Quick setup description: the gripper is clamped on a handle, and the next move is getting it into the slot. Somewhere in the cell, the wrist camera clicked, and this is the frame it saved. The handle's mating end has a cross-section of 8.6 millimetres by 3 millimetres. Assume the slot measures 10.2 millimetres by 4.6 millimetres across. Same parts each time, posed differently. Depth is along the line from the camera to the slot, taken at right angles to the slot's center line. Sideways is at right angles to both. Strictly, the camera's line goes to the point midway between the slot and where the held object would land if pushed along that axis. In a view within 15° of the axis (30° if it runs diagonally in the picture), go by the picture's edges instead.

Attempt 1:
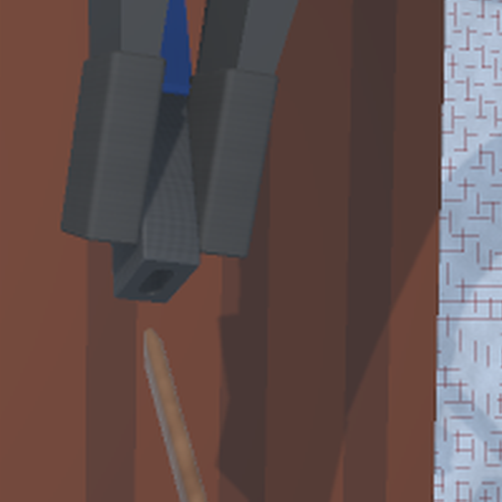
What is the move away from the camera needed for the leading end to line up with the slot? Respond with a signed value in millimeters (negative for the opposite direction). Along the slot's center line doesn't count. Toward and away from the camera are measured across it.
-4

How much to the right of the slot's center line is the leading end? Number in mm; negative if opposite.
-2

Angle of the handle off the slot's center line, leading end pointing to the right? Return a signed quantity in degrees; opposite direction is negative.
-9

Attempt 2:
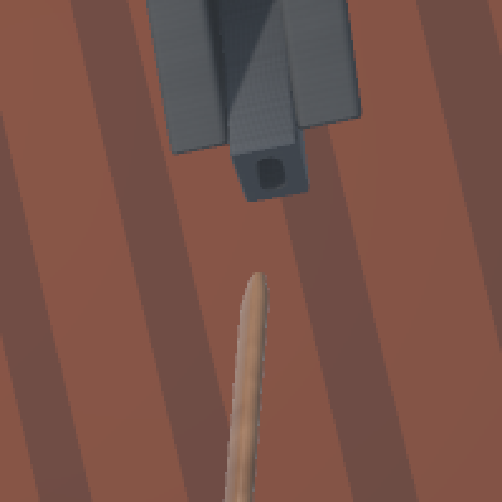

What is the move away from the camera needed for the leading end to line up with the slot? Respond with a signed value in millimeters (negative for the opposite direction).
0

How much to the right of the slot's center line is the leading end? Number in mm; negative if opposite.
-4

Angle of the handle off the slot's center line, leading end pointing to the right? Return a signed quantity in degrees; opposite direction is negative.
8

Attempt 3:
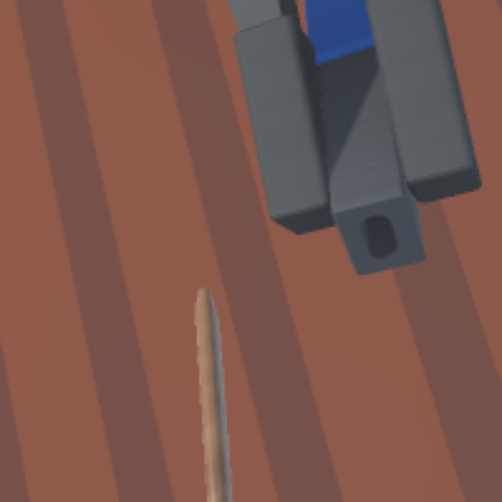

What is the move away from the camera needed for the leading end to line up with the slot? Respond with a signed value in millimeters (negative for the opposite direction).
-9

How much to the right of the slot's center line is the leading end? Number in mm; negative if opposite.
-28

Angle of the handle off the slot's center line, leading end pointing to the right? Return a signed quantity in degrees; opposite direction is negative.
-3

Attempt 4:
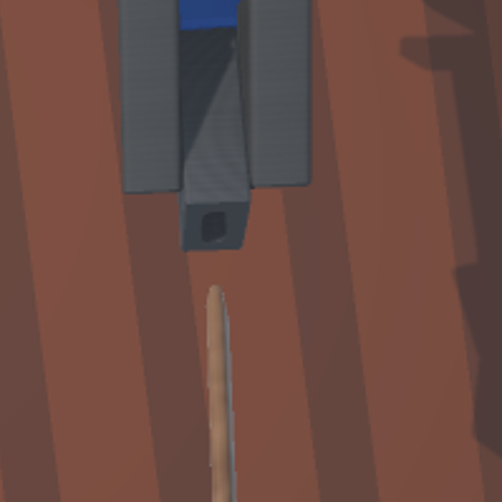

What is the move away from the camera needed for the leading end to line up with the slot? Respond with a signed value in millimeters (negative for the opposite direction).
-3

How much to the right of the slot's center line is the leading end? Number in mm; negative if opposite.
0

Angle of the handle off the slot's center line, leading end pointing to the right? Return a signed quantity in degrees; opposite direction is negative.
2

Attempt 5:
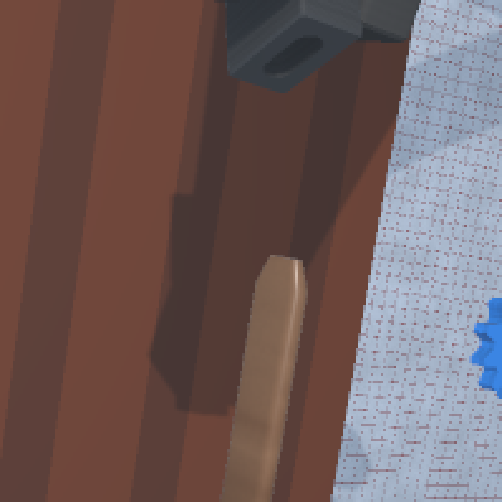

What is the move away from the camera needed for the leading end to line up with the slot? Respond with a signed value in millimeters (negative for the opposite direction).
-3

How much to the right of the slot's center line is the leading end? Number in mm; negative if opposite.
-3

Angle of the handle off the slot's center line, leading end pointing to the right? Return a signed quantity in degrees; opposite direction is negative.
13

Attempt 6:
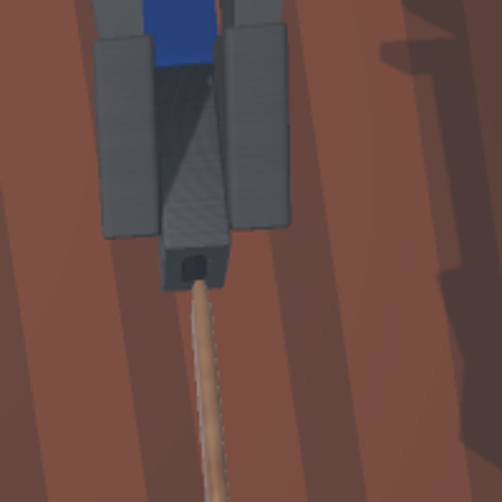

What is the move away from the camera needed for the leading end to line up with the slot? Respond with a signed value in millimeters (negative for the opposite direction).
0

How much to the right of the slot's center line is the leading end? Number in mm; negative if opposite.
0

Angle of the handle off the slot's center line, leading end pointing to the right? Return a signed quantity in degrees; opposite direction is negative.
0

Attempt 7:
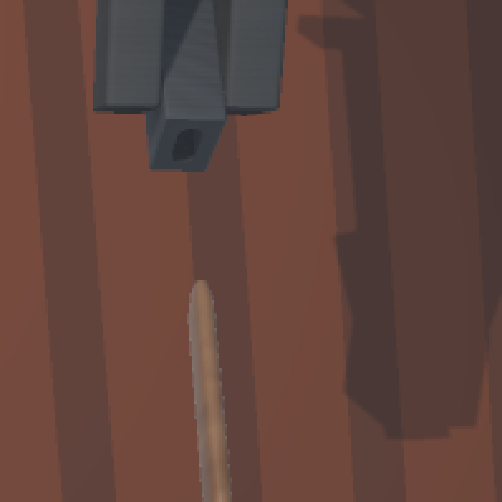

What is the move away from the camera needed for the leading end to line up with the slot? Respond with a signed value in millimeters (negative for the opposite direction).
0

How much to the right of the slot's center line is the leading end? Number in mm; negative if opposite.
0

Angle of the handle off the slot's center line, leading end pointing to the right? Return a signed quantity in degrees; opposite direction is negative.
0

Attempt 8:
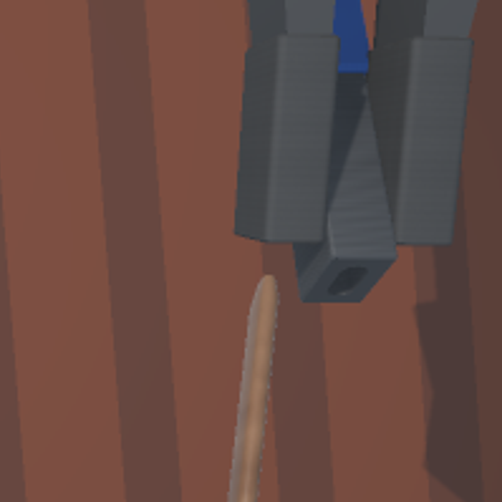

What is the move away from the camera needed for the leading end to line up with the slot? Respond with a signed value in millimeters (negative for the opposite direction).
6

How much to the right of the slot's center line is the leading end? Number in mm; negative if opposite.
-12

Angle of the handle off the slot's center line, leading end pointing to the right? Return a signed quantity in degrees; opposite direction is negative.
12
